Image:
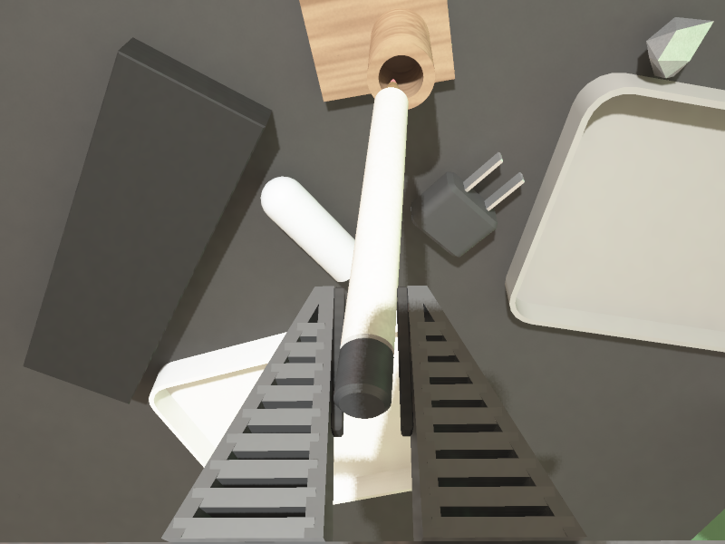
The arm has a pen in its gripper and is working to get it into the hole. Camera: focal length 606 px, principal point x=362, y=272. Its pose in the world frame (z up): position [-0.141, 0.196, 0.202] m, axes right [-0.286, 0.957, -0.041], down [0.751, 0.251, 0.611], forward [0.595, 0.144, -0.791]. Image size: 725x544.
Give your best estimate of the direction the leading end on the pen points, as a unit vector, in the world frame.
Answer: [-0.12, 0.01, -0.99]
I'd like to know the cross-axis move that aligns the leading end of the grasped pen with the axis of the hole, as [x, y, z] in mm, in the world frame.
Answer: [1.3, 2.8, 0.0]
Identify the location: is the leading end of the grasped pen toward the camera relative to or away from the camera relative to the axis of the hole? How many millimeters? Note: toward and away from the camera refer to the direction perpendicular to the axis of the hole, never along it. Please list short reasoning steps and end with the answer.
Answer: Leading end at x=393, y=80, hole at x=400, y=77
Gap along the axis ≈ 8.0 mm
Pushed straight in, it lands at x=393, y=70
Its miss has a component of 7.2 px toward the camera
Scale that way ≈ 3.38 px/mm
Offset = 7.2 / 3.38 = 2.1 mm
Final answer: 2.1 mm toward
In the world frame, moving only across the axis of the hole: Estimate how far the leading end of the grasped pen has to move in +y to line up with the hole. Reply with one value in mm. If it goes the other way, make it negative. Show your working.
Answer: Move right ≈ 2.2 mm, along [-0.33, 0.94, 0.00]
Move away from the camera ≈ 2.1 mm, along [0.94, 0.33, 0.00]
y: 2.2 × 0.94 + 2.1 × 0.33 = 2.8 mm
Final answer: +2.8
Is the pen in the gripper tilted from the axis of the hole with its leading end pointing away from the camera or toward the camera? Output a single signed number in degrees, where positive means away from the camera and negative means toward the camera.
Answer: -6
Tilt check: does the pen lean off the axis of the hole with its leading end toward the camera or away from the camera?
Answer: Toward
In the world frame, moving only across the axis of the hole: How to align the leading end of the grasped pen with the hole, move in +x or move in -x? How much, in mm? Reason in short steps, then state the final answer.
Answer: Move right ≈ 2.2 mm, along [-0.33, 0.94, 0.00]
Move away from the camera ≈ 2.1 mm, along [0.94, 0.33, 0.00]
x: 2.2 × -0.33 + 2.1 × 0.94 = 1.2 mm
Final answer: 1.2 mm +x
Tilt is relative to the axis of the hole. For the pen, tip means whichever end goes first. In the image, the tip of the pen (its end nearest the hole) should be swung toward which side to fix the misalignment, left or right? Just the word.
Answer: left
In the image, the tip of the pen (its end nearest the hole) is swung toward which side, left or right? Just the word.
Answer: right
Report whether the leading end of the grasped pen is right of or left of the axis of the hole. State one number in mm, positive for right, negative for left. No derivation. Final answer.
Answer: -2.2
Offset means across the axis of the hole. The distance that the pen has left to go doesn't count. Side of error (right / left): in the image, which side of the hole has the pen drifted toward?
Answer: Left
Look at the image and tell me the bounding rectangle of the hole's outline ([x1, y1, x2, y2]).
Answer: [378, 55, 423, 99]
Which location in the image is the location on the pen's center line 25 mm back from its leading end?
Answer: x=388, y=127
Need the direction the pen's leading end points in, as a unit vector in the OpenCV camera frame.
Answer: [0.08, -0.69, 0.72]
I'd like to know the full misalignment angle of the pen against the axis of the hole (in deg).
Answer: 7
